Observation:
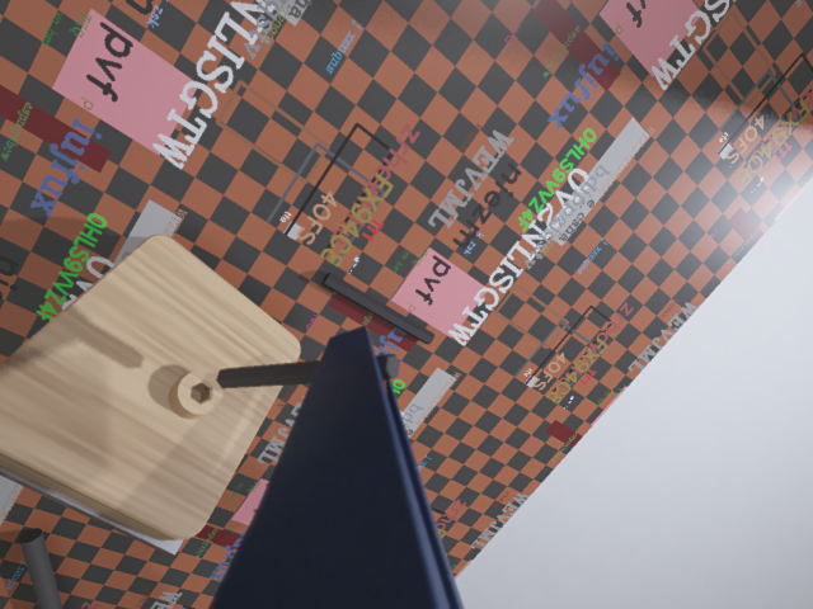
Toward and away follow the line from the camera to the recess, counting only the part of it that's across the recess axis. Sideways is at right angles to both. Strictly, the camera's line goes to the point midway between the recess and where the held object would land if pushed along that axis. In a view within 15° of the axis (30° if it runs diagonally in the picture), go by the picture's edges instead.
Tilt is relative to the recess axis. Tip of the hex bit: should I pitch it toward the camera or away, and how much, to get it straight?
Away, 8°
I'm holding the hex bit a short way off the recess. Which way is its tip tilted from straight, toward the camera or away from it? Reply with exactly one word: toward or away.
toward
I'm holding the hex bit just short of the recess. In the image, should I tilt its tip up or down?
Down
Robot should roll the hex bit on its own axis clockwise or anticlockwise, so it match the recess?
anticlockwise
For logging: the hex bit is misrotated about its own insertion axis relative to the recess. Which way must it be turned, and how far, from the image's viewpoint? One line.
counterclockwise 11 degrees
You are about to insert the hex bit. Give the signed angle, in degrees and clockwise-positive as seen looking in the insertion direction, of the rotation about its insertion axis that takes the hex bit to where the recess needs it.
-11°
